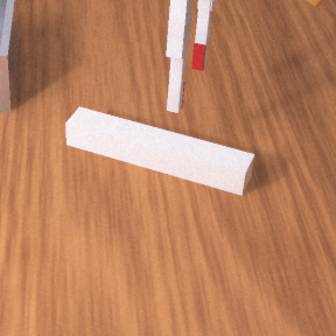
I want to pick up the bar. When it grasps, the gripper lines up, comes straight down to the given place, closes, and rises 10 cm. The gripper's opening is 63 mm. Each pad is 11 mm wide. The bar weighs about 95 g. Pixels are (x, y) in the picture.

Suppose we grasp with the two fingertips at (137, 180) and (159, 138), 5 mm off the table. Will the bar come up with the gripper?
Yes.
